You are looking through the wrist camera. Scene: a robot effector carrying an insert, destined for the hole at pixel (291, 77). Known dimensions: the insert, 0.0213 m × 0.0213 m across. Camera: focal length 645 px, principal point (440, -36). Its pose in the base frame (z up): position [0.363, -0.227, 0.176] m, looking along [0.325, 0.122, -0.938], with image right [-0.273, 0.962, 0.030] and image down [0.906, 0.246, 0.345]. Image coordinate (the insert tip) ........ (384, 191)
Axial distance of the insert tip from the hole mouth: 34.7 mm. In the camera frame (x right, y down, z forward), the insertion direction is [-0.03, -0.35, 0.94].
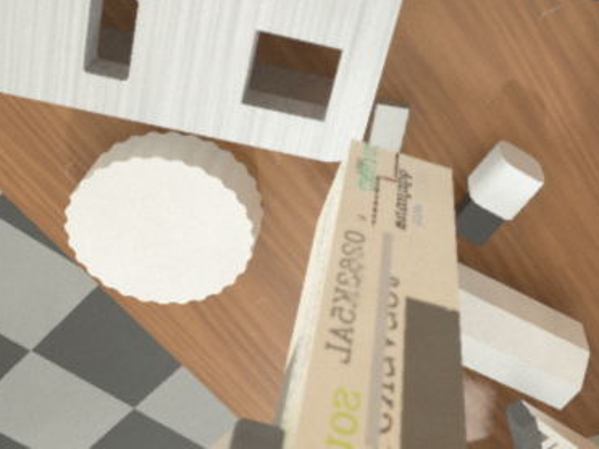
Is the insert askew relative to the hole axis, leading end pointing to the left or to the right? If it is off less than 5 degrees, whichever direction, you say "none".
none

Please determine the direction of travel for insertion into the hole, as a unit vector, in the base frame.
[0.00, 0.00, -1.00]

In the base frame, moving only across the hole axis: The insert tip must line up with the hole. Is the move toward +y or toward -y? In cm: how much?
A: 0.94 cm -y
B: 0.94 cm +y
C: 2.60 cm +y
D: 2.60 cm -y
D

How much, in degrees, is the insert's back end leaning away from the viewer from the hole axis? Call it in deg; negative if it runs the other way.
0

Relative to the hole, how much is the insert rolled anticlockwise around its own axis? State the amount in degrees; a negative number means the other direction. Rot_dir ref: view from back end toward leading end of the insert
-5

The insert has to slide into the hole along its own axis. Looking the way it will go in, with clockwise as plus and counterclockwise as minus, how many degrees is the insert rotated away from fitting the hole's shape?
+5°

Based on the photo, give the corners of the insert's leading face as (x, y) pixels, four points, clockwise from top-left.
(354, 140), (445, 168), (412, 239), (325, 214)

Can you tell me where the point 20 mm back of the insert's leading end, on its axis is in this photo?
(377, 267)

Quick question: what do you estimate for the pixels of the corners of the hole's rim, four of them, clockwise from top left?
(255, 29), (343, 49), (324, 122), (240, 103)

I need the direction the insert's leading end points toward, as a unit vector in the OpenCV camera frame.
[-0.02, -0.34, 0.94]

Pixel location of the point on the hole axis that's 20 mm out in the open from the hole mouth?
(274, 123)

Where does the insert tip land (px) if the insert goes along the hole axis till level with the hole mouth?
(391, 100)

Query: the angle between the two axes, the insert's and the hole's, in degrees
1
